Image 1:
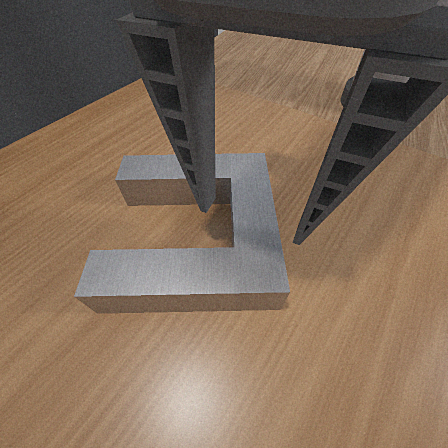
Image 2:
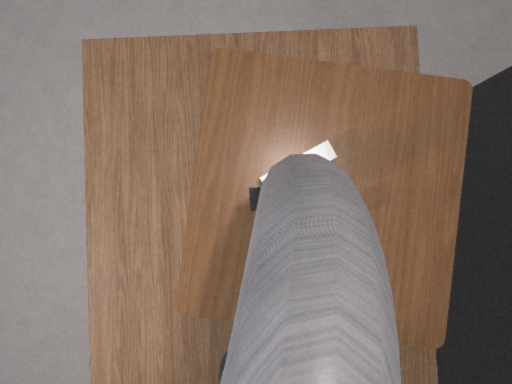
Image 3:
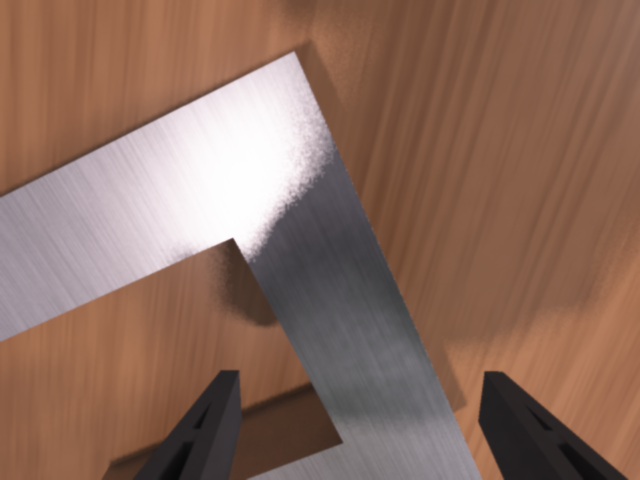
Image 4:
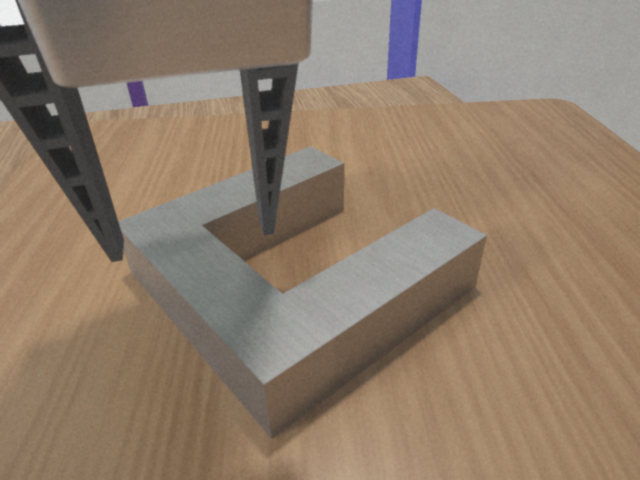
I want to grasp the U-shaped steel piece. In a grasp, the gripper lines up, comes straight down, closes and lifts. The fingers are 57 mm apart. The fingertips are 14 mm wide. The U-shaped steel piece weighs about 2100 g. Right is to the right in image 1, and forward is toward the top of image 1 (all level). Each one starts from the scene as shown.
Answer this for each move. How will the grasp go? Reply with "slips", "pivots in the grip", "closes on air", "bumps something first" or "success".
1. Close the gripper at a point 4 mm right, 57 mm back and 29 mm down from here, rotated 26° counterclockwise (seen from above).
closes on air
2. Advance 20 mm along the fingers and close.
slips
